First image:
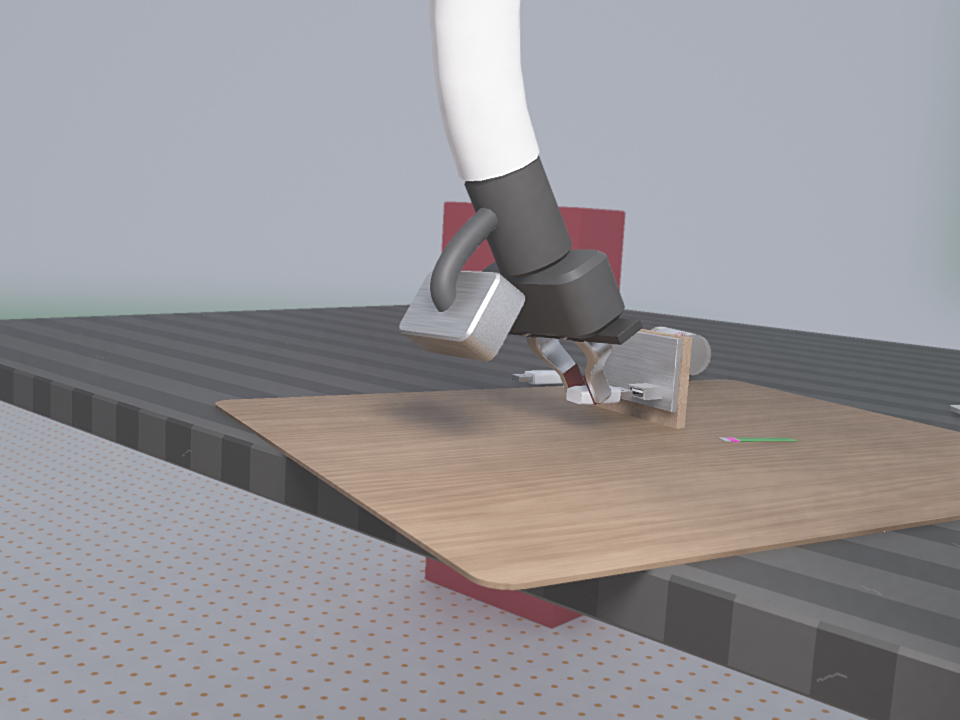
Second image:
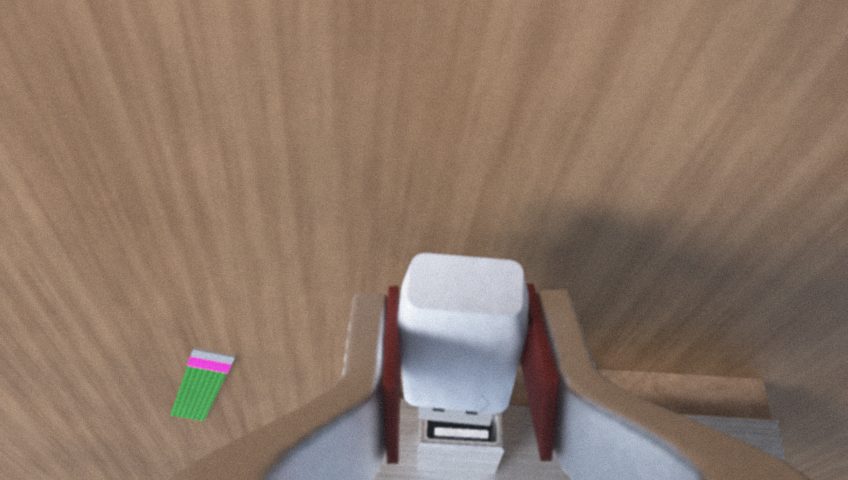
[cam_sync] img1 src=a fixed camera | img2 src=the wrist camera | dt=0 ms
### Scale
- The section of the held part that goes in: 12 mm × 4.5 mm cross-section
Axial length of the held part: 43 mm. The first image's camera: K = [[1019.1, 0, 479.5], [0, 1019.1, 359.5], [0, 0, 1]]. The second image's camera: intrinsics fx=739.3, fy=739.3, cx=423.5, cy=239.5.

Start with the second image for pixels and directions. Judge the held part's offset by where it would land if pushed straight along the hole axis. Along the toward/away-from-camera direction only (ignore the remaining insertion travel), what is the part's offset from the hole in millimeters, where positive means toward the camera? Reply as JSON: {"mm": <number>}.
{"mm": 1.1}
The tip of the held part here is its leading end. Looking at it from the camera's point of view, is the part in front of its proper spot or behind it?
front
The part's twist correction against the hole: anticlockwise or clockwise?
The twist correction is anticlockwise.
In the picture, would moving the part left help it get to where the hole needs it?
No
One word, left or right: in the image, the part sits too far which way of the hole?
left
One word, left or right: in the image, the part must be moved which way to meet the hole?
right
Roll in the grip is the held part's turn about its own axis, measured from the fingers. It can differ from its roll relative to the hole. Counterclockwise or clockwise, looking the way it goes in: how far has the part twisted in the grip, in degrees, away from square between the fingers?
clockwise, 7 degrees
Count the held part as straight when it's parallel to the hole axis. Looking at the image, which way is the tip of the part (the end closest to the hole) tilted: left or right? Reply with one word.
right
